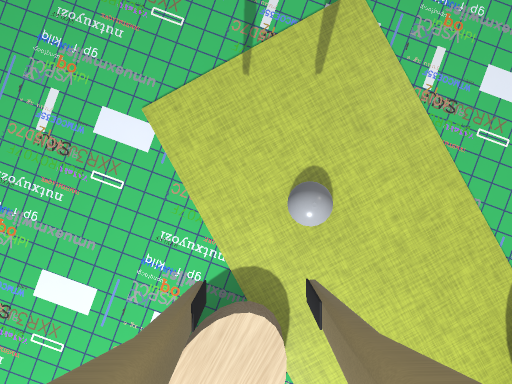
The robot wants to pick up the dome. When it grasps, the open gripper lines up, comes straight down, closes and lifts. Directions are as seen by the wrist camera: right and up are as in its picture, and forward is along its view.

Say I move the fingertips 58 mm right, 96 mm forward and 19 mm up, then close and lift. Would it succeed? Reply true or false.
false
